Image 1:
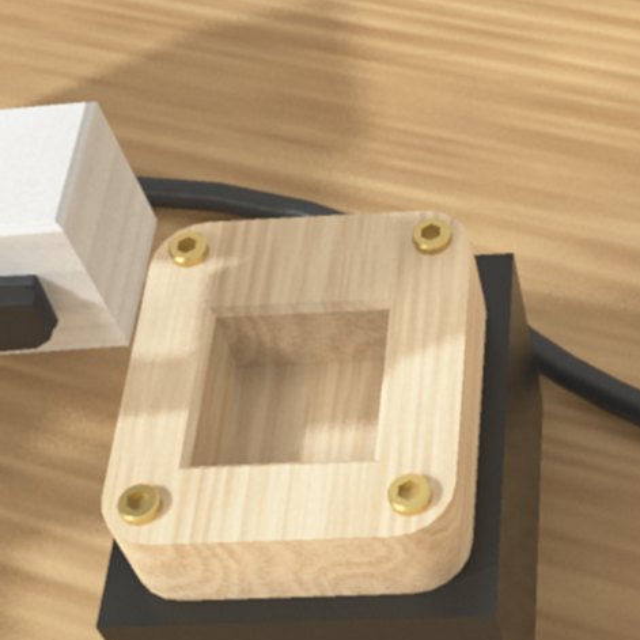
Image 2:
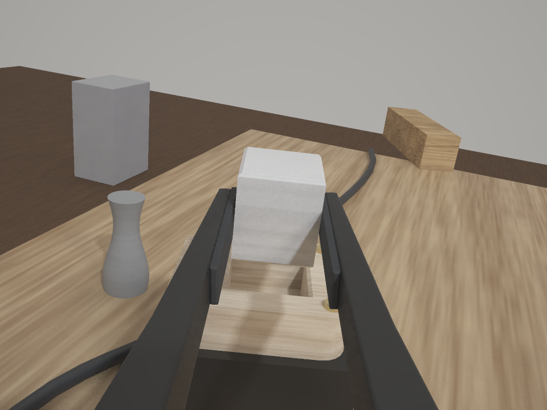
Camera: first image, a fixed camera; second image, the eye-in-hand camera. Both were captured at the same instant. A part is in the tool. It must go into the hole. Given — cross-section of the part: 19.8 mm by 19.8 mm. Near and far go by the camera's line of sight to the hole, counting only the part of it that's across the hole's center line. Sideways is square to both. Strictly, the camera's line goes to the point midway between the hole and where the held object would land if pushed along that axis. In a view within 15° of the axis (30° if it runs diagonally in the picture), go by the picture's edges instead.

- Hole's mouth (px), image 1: (290, 381)
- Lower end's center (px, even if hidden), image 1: (69, 291)
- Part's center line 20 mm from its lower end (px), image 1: (5, 183)
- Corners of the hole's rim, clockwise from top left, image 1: (213, 312), (388, 304), (373, 455), (187, 462)
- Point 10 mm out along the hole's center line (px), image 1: (272, 335)
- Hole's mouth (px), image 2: (268, 270)
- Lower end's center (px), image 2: (272, 245)
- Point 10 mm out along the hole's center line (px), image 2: (272, 241)
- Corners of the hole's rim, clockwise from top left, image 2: (233, 248), (305, 256), (309, 295), (226, 286)
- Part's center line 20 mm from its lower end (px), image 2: (281, 173)
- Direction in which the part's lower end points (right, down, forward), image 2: [-0.11, 0.91, 0.41]
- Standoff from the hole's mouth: 20 mm
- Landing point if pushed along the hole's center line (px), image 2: (264, 312)
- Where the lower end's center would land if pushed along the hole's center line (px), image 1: (120, 385)
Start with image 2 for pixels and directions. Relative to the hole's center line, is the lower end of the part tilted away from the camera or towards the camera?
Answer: Away
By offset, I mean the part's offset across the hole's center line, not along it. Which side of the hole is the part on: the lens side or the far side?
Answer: the lens side
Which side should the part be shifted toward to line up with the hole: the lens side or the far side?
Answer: the far side
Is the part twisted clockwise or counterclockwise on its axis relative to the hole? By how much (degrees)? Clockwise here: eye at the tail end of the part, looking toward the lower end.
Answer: Clockwise, 0.5 deg
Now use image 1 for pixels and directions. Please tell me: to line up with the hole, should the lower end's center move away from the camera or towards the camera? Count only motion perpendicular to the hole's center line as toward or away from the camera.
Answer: Towards
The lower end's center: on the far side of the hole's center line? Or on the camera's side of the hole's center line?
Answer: Far side
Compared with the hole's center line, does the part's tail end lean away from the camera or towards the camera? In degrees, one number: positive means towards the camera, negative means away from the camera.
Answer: -1.4
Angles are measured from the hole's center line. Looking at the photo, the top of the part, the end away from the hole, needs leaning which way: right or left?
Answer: right
